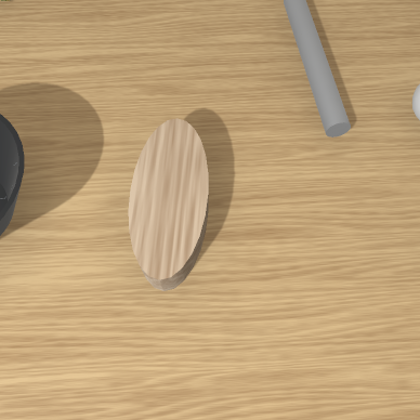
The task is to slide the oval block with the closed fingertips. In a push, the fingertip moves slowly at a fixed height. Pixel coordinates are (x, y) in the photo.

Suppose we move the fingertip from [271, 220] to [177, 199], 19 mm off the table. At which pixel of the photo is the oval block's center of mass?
[170, 200]

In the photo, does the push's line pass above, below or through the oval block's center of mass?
Through it

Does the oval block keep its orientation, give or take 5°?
Yes.
